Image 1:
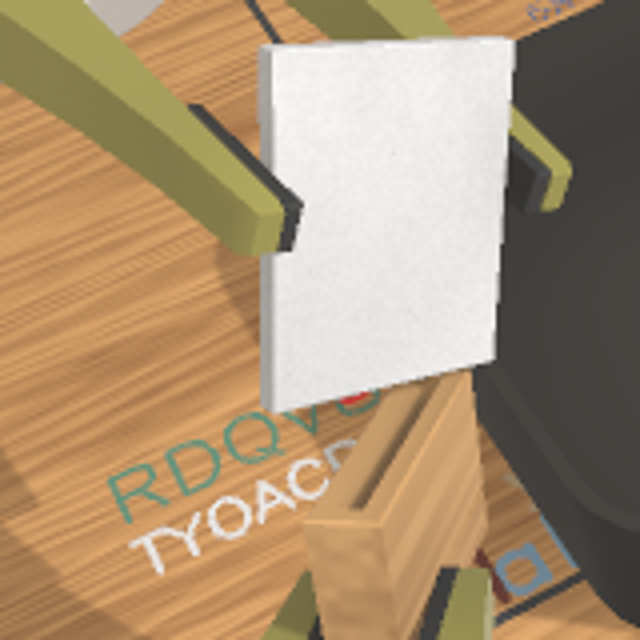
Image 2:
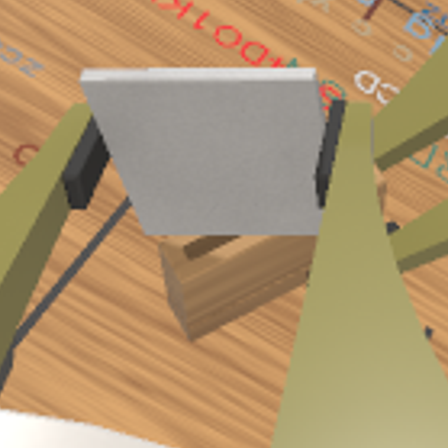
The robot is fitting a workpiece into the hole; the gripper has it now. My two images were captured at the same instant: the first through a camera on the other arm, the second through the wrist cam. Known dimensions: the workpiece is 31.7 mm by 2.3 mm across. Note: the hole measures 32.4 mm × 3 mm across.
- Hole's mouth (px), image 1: (393, 437)
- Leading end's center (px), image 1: (384, 383)
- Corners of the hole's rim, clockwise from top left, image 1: (419, 376), (442, 377), (363, 509), (335, 508)
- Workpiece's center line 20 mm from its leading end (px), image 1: (389, 216)
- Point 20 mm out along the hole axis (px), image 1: (369, 272)
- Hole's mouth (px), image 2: (276, 210)
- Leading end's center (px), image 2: (246, 230)
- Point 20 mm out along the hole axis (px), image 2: (275, 145)
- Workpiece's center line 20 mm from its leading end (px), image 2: (223, 156)
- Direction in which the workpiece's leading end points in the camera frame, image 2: [0.00, 0.64, 0.77]
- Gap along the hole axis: 3.5 mm
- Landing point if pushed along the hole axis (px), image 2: (246, 240)
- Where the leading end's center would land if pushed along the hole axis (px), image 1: (387, 410)
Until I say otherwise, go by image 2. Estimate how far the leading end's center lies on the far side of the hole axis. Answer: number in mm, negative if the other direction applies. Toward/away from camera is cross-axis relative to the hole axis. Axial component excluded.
-5.4
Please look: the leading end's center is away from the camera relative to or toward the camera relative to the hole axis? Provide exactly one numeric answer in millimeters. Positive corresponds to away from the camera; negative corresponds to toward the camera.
-5.4
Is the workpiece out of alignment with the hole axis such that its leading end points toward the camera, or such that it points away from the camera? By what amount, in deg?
5 degrees toward
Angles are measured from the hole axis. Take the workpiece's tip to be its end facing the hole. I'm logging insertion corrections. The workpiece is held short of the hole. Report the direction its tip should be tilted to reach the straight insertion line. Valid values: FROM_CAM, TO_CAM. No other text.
FROM_CAM
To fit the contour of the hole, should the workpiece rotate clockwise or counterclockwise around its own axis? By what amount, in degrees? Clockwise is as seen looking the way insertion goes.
35 degrees counterclockwise
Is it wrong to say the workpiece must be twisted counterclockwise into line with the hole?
No
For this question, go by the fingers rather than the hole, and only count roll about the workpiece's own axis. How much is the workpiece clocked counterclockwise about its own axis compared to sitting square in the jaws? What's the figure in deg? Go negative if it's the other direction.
0
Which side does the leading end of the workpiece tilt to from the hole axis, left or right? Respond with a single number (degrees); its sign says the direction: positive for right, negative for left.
8
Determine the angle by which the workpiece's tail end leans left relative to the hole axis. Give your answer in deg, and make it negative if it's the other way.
8
